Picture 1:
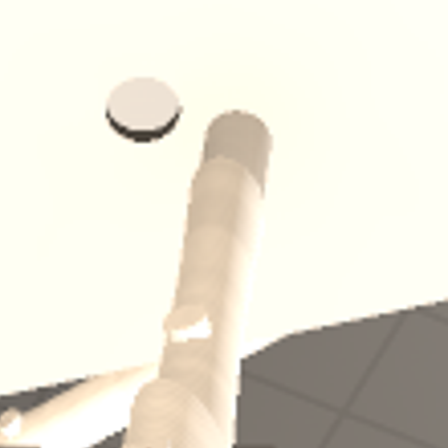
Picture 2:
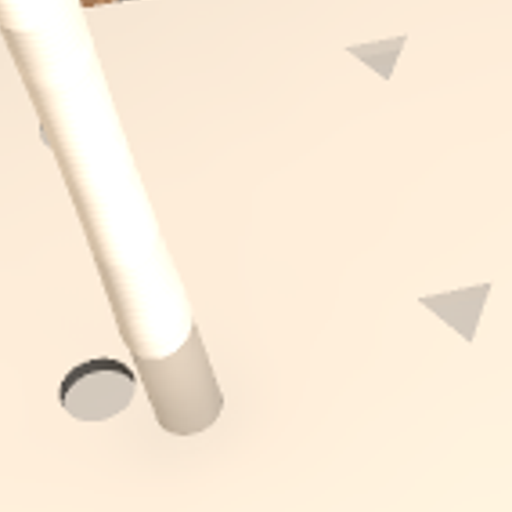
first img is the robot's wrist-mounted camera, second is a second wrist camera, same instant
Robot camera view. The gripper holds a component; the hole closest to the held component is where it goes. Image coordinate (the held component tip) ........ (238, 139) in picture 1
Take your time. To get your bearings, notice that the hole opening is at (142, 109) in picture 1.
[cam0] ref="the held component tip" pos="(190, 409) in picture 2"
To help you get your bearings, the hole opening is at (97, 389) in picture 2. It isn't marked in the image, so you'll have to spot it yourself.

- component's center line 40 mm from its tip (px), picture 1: (190, 429)
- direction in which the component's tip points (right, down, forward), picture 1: [0.12, -0.29, 0.95]
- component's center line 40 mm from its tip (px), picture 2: (41, 19)
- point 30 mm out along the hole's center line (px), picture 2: (25, 134)
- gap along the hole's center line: 1 mm
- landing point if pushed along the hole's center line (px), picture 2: (191, 413)
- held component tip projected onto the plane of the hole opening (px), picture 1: (238, 135)

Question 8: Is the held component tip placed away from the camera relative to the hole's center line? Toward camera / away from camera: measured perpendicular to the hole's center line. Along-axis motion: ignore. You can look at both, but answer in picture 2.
no

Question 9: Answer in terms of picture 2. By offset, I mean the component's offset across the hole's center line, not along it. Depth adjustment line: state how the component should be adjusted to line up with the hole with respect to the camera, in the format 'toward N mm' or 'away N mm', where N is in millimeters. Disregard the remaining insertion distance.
away 5 mm

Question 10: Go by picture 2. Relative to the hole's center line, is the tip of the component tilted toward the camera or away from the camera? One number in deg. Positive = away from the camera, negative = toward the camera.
-6
